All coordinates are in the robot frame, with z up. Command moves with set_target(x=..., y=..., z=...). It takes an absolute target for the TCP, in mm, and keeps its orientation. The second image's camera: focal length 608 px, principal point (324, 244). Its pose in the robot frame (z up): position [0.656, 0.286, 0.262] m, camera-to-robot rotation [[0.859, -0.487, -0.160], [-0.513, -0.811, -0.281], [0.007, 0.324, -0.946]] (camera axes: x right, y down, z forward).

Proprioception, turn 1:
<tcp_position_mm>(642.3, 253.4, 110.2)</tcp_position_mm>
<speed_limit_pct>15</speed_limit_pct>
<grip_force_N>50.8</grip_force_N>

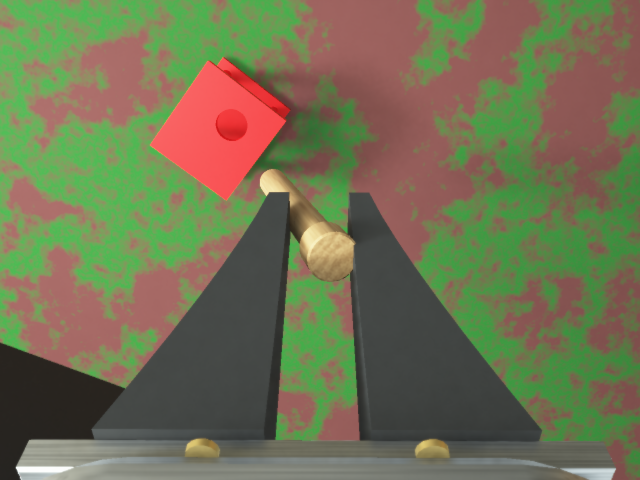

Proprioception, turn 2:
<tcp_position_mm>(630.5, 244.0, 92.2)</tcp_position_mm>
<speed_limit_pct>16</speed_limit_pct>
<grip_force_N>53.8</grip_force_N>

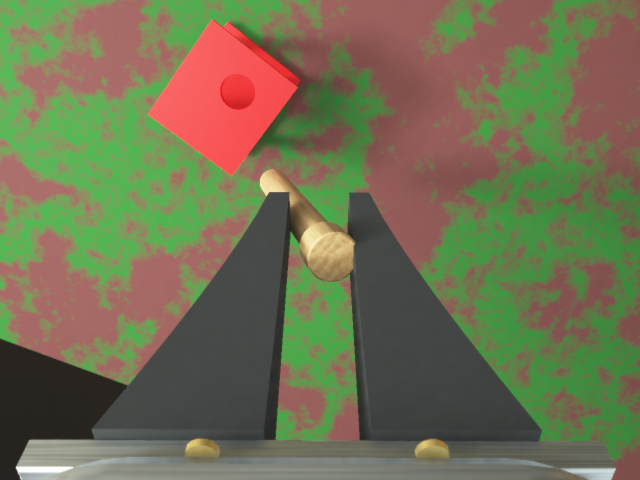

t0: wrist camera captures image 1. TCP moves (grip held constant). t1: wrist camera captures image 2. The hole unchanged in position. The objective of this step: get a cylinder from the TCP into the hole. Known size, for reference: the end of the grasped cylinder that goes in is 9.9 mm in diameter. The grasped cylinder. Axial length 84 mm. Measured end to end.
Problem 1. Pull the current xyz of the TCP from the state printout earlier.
(630.5, 244.0, 92.2)
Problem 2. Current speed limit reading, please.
16%
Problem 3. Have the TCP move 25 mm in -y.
set_target(x=630.5, y=219.0, z=92.2)
